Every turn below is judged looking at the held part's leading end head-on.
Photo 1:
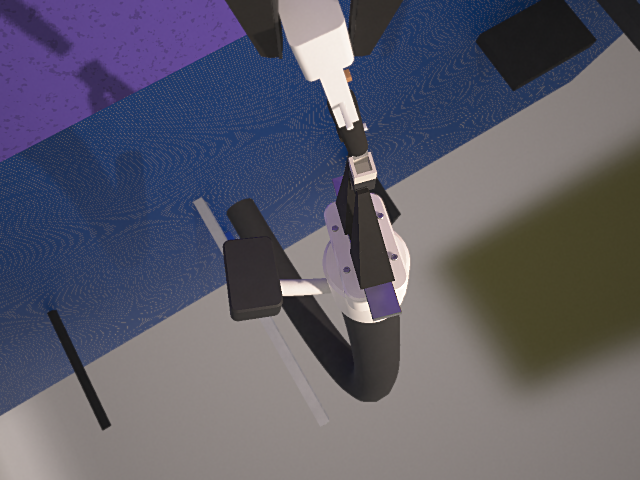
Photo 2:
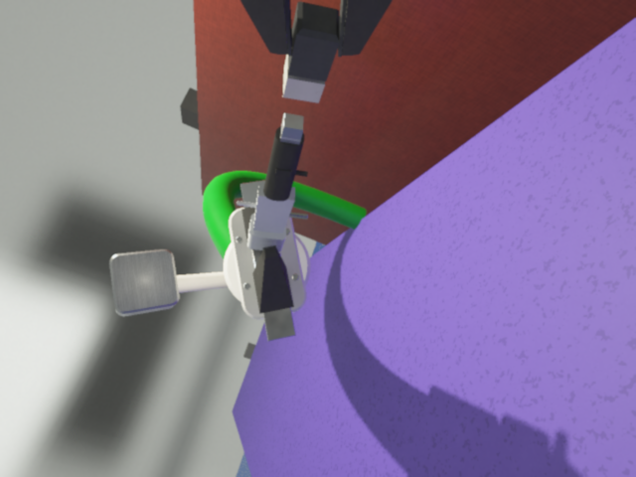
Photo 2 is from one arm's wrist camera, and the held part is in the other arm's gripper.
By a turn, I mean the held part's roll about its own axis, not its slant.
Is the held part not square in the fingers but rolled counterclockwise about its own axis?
no
